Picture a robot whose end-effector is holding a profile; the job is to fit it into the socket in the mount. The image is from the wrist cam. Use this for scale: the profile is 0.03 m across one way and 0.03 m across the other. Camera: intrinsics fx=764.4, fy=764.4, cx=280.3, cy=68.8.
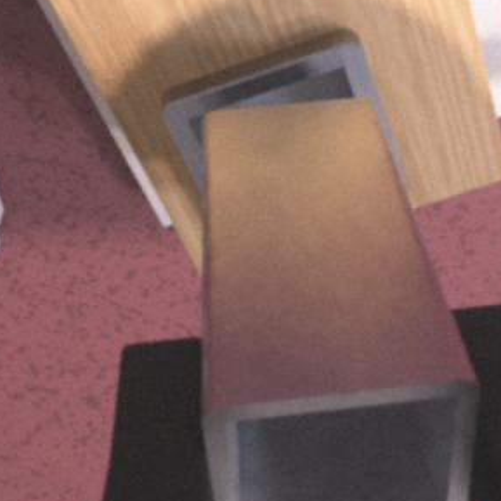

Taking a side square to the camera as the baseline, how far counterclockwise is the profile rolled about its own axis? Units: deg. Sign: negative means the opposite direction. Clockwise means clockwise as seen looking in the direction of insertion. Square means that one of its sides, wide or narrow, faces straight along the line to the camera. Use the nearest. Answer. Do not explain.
-5.3
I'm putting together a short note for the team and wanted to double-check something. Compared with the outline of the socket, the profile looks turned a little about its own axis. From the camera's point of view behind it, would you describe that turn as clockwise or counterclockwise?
Clockwise
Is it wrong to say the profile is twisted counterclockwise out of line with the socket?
Yes
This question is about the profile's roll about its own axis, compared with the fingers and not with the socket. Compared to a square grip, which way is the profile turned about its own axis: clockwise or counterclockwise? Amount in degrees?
0.0°
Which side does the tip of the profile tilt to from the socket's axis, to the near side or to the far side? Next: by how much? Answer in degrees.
0.0°
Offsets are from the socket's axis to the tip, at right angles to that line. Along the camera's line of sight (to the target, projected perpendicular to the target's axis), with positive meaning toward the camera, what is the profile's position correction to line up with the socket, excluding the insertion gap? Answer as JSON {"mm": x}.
{"mm": -3}
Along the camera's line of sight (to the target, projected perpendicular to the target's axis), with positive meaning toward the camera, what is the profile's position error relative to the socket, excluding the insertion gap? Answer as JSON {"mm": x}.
{"mm": 3}
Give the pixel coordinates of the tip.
(291, 174)
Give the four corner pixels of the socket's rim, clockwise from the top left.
(186, 119), (344, 66), (386, 189), (243, 236)
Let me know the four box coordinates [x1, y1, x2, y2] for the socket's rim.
[186, 66, 386, 236]
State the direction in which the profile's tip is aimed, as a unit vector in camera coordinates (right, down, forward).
[-0.09, -0.49, 0.87]
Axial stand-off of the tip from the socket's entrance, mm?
10 mm
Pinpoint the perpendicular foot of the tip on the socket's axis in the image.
(296, 187)
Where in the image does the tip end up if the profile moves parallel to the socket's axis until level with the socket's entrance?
(286, 143)
